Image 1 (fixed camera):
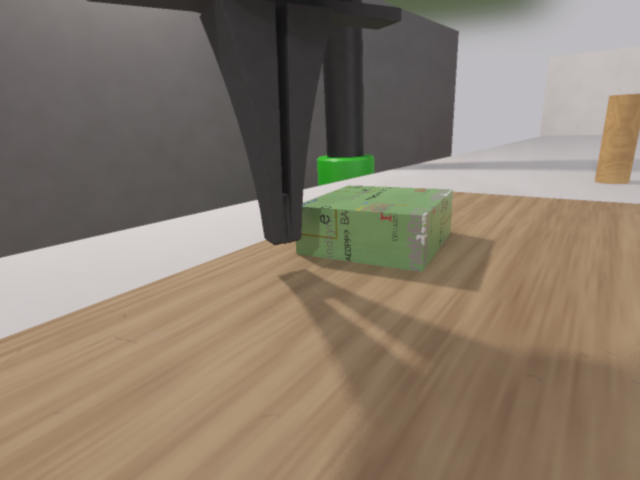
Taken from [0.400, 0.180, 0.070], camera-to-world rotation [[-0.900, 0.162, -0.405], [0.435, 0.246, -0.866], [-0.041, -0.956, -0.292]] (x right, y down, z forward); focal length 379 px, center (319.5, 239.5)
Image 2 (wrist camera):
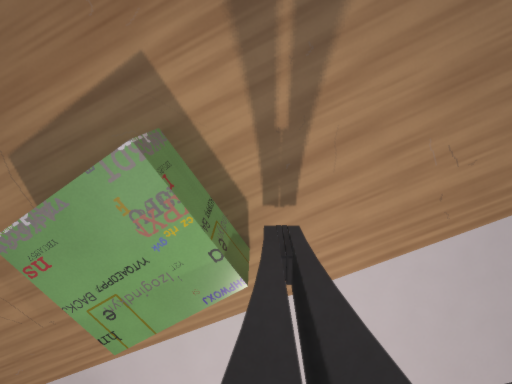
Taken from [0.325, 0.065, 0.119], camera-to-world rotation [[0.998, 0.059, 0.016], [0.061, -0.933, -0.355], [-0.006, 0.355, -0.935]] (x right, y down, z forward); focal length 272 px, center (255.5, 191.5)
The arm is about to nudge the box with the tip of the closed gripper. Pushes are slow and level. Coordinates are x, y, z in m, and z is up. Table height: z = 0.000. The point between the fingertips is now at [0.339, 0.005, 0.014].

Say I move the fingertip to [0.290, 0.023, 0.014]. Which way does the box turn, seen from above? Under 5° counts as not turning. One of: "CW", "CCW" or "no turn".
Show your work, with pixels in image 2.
The push goes from [281, 236] to [164, 191].
In image 2, it goes mostly left.
The center of mass is at [135, 246].
The push's line passes above the center of mass.
Pushing left, above the center of mass, turns it counterclockwise.
Answer: CCW
